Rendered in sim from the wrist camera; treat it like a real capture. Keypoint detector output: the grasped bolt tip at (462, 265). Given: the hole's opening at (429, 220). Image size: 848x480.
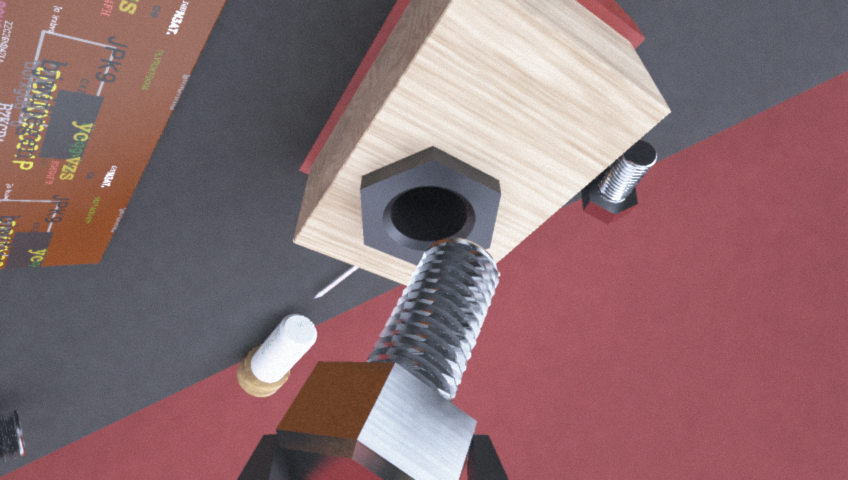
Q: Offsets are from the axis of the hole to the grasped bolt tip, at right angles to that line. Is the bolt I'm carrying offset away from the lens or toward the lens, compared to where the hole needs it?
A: It's offset away from the lens.
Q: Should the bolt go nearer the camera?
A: Yes
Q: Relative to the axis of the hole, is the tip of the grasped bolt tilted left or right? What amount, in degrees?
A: 21° right
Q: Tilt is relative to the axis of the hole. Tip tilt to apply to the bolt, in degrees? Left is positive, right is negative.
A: +21°
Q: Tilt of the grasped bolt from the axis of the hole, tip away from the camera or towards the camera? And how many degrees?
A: 6° away
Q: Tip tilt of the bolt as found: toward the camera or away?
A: As found, the tip is tilted 6° away from the camera.
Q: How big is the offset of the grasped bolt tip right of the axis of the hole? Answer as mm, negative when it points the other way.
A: 8.2
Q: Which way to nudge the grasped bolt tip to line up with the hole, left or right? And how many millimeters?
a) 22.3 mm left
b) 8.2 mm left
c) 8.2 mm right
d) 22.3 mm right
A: b
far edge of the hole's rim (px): (430, 246)
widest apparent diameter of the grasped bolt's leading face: 72 px
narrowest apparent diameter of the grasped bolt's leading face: 49 px
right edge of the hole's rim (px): (468, 219)
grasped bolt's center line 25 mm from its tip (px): (427, 341)
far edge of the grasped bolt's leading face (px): (461, 289)
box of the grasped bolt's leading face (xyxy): [428, 237, 497, 291]
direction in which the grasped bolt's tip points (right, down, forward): [0.36, -0.63, 0.69]
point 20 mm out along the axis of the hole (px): (429, 279)
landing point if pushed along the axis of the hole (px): (459, 224)
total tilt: 22°
